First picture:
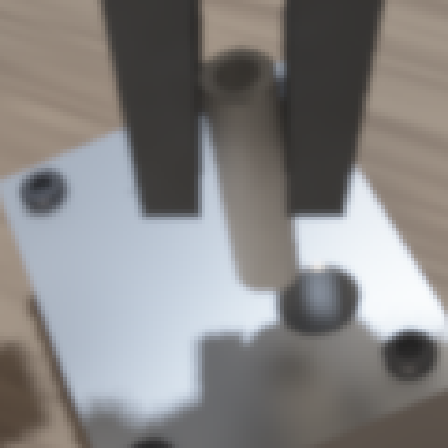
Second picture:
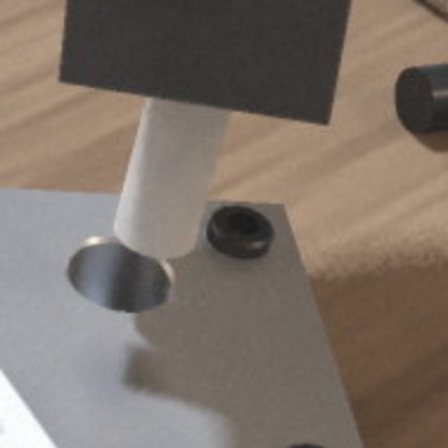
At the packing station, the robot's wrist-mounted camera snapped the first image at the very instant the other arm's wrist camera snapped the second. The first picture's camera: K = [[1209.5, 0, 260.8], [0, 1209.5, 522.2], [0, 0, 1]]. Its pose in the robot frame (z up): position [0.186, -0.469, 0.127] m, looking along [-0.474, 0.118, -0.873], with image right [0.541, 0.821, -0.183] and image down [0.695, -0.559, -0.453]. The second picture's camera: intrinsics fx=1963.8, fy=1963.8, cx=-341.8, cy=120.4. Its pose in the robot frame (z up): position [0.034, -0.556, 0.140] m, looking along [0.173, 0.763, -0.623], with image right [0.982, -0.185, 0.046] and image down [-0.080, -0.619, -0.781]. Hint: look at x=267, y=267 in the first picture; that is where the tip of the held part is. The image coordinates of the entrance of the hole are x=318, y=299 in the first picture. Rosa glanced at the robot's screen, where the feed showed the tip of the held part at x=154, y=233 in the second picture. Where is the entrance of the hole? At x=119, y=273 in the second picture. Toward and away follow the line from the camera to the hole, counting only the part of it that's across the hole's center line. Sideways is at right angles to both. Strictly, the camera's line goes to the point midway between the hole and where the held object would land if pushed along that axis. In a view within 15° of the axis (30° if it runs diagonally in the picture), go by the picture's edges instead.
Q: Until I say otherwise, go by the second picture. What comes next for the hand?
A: Tilt the held part's back end 5° toward the viewer, pivoting on its tip. Shift the held part 2.0 mm to the left and 4.3 mm away from the viewer. Then push it straight in.
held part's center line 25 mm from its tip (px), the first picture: x=239, y=84
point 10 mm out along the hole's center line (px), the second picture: x=141, y=192
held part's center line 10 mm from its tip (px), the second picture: x=179, y=141
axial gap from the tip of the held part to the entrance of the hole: 9.2 mm
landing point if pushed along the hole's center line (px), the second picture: x=133, y=309
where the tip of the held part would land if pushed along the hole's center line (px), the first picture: x=281, y=318
